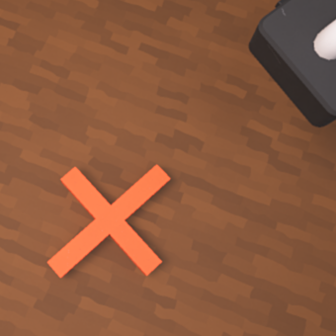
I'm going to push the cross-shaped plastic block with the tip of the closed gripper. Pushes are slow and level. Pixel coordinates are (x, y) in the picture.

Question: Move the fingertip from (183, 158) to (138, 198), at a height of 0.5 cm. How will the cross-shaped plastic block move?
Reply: It slides along with almost no turn.
